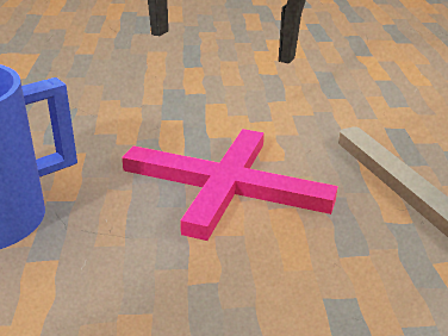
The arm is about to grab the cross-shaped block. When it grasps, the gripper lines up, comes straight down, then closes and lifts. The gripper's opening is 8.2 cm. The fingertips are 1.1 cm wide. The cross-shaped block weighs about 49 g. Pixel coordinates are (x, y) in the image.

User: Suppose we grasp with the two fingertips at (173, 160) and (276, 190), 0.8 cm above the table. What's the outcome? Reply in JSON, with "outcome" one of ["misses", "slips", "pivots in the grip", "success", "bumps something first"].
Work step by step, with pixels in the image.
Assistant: Way in: a finger hits the cross-shaped block at (175, 154).
Answer: {"outcome": "bumps something first"}
